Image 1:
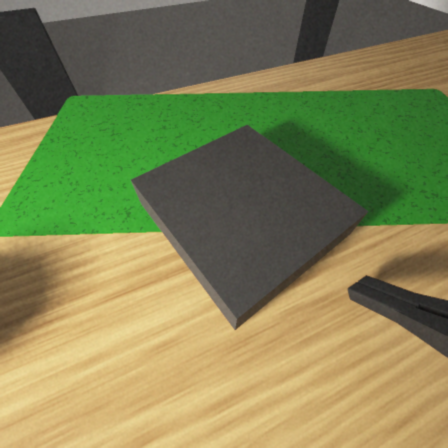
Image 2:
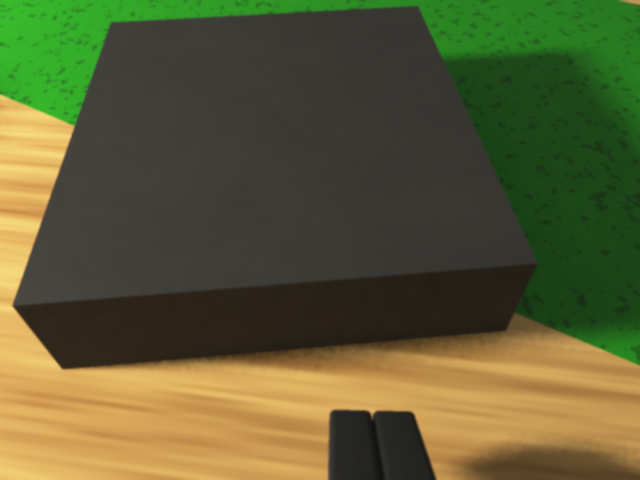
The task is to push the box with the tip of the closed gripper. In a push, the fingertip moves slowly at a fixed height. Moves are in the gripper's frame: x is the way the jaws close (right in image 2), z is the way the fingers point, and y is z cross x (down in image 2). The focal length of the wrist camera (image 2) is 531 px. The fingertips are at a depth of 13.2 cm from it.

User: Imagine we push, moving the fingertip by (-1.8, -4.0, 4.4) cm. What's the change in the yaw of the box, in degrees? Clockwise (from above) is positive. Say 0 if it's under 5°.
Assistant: 0
